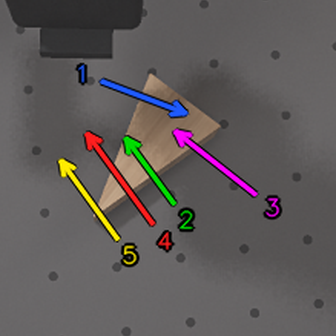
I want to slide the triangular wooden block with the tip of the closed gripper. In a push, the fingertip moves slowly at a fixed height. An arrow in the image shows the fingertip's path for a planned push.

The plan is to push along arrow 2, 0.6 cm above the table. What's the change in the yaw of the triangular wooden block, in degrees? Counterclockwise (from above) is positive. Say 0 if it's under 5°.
-48
